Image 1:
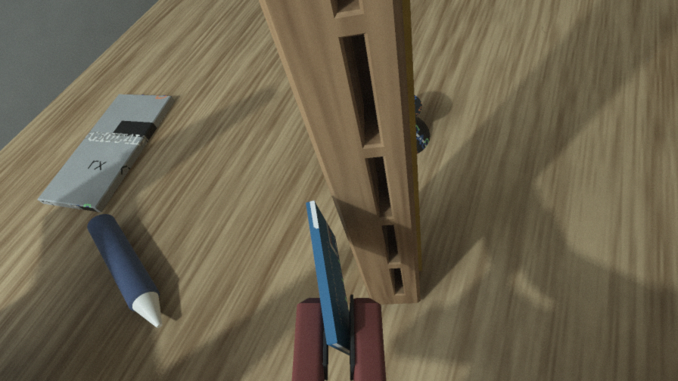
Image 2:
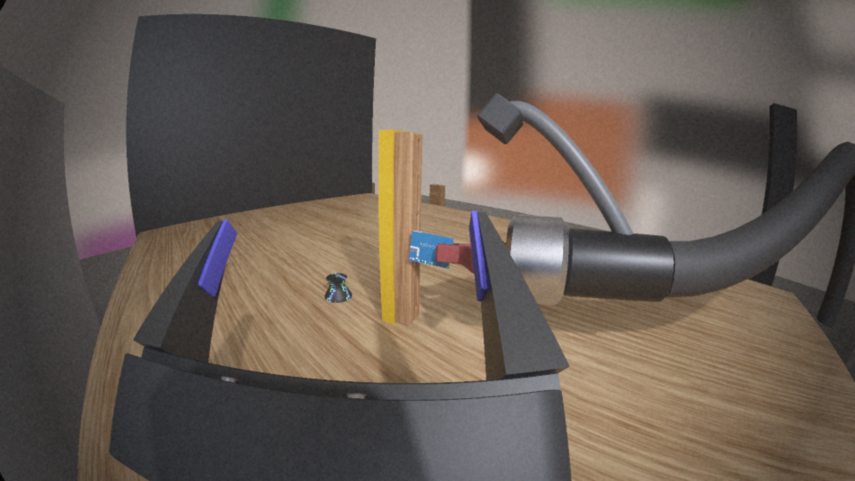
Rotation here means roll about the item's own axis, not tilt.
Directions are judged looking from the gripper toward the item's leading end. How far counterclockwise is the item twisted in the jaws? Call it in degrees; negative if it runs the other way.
+12
